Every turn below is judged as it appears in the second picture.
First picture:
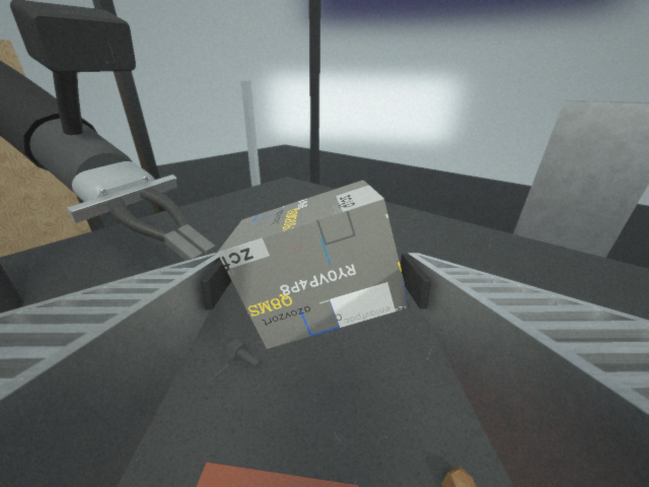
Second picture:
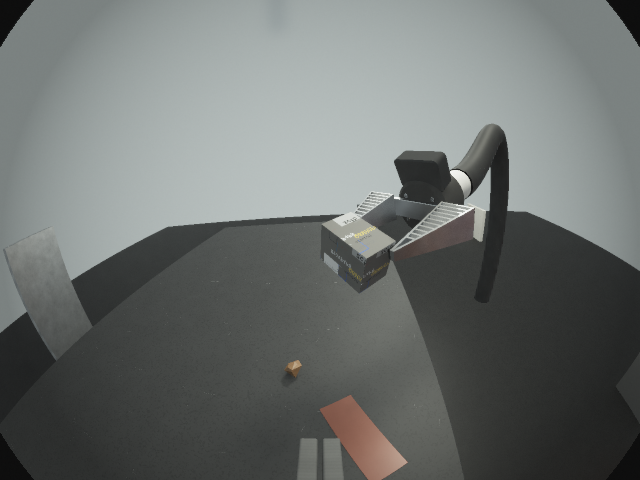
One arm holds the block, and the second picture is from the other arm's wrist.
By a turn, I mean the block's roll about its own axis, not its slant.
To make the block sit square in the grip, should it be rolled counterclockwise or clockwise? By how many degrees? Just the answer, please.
counterclockwise, 18°

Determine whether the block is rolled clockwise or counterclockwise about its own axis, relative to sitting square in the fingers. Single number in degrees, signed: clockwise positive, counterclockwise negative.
18

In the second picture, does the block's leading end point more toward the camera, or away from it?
toward
